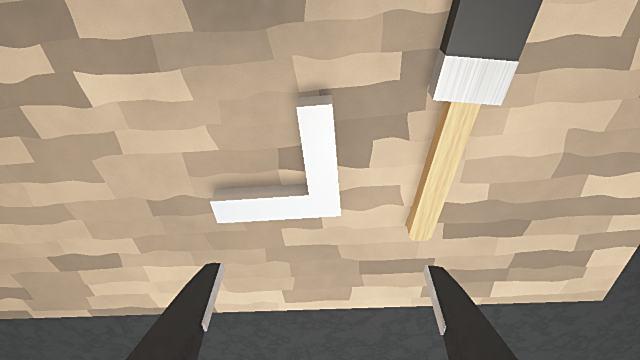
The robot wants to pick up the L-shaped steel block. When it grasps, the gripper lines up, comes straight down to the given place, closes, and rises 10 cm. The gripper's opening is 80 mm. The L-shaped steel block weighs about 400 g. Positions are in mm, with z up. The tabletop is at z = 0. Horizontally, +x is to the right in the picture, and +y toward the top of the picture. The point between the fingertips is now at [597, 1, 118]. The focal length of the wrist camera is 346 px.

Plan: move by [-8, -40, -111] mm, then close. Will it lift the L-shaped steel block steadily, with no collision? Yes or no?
Yes
